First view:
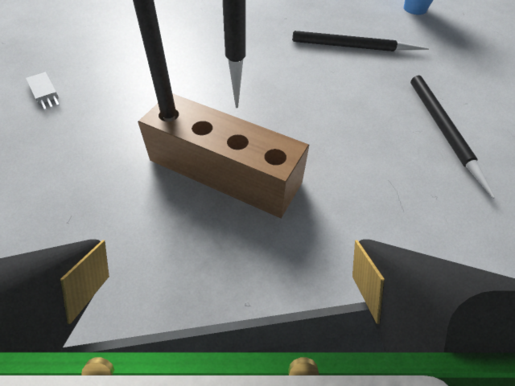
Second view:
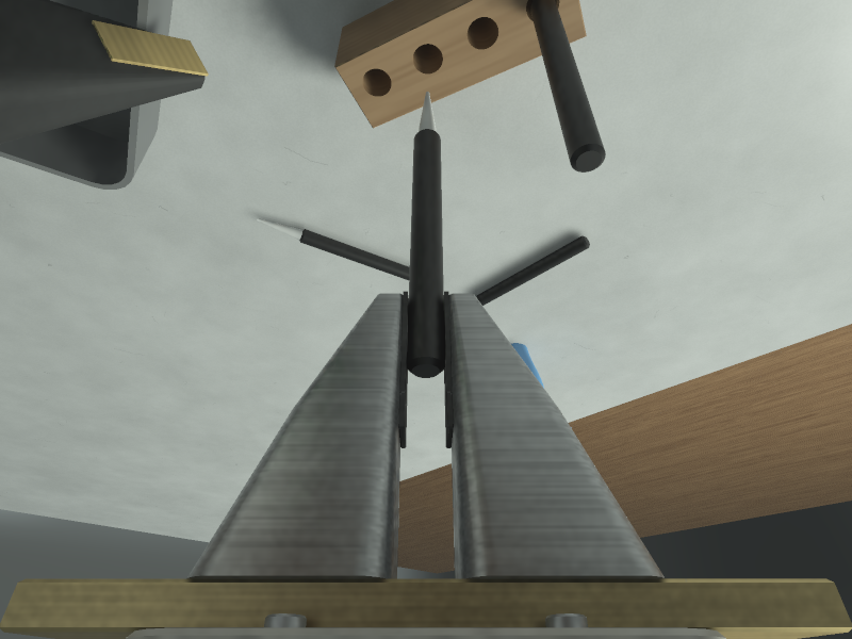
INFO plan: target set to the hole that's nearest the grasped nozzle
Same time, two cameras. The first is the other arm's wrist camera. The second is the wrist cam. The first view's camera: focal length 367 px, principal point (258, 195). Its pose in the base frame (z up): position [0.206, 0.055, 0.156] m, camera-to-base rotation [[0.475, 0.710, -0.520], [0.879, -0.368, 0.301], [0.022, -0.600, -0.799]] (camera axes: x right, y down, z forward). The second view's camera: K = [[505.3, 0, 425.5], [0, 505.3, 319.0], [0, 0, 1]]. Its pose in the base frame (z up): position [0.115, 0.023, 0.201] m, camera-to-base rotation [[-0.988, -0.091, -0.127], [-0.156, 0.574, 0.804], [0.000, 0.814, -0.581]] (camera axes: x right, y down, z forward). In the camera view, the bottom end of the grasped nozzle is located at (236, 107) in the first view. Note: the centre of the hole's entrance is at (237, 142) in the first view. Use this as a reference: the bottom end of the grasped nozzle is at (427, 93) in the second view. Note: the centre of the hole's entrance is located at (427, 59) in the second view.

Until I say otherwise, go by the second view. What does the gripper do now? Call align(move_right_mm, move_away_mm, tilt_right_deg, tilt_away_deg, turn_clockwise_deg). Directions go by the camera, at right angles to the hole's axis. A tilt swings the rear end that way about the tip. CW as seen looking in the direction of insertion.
align(0.1, 0.0, 0, 0, 0)
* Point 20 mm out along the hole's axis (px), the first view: (236, 105)
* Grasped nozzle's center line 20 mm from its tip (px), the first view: (235, 62)
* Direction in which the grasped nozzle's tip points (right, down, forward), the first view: [-0.03, 0.60, 0.80]
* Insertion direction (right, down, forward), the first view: [-0.02, 0.60, 0.80]
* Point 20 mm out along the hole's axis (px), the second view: (427, 94)
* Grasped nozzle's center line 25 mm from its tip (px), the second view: (427, 145)
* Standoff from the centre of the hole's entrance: 19.3 mm
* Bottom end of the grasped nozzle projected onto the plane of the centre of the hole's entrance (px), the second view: (427, 59)
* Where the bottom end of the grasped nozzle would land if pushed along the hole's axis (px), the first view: (237, 142)
